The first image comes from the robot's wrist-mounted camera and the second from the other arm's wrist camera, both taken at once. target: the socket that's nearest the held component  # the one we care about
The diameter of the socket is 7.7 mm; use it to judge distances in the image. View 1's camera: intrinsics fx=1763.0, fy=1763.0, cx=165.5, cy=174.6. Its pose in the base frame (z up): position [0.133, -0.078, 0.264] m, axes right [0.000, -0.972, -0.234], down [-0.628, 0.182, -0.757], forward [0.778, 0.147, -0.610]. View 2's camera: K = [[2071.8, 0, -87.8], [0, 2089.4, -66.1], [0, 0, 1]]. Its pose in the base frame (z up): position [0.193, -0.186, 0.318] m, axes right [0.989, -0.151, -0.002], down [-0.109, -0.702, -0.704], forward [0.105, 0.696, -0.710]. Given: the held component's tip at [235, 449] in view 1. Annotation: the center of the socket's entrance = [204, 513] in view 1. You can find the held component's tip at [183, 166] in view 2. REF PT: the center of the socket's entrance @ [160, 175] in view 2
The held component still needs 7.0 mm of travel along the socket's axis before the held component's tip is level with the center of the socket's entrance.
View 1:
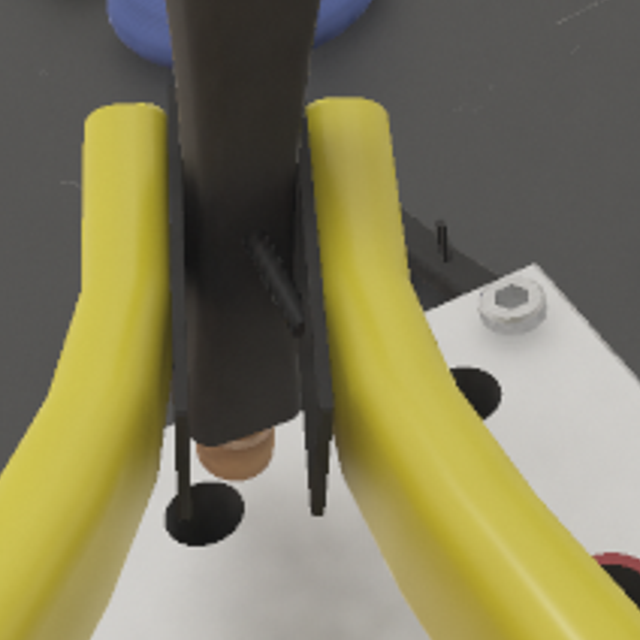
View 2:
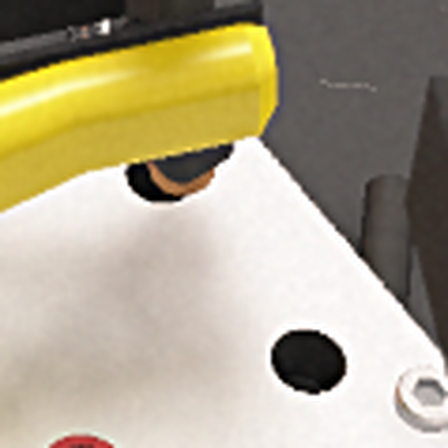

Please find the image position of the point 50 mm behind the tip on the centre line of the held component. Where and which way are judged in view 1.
[240, 62]
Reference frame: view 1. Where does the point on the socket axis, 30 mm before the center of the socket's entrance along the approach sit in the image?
[124, 281]
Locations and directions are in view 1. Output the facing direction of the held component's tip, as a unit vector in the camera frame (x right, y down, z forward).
[0.02, 0.65, 0.76]
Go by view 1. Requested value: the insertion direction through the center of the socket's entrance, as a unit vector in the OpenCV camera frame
[0.23, 0.76, 0.61]
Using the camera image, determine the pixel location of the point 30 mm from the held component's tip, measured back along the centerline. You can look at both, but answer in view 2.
[171, 30]
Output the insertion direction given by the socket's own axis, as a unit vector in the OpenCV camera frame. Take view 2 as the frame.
[0.00, 0.70, 0.71]
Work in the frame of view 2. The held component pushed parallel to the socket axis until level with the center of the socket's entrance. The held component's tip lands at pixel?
[177, 207]
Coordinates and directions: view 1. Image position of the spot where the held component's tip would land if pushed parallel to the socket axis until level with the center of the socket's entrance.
[250, 499]
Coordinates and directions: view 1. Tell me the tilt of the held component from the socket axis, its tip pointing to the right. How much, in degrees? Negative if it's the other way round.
-10
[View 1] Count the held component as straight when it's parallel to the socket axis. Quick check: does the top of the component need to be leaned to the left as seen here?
Yes.
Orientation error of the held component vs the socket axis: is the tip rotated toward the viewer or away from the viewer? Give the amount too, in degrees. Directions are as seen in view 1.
away, 13 degrees
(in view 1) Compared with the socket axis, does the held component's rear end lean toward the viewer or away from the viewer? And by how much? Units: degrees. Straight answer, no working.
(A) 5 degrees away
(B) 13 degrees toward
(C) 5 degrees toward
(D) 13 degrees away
B
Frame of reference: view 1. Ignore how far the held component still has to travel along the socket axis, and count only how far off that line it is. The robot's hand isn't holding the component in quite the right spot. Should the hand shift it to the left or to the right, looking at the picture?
It should shift it to the left.
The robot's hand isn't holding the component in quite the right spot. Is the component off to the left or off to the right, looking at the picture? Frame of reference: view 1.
It's off to the right.
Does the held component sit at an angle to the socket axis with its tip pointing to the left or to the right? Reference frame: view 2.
right
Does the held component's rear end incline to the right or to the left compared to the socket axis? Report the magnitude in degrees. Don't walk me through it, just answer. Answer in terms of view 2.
left, 5 degrees
